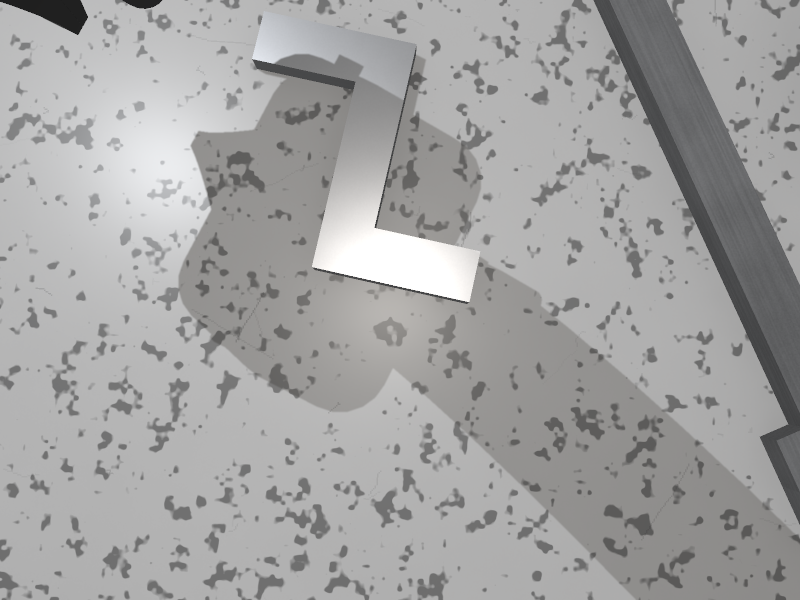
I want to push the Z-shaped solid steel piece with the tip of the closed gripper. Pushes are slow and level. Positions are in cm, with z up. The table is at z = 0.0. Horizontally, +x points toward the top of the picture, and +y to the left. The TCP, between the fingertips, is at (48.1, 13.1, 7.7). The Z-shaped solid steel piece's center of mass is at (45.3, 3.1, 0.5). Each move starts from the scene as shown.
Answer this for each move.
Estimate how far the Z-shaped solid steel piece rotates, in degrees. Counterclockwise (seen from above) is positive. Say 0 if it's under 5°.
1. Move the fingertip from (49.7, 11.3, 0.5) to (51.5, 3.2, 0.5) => -30
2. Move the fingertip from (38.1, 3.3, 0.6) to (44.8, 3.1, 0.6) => 0
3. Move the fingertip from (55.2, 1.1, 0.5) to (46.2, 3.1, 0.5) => 0
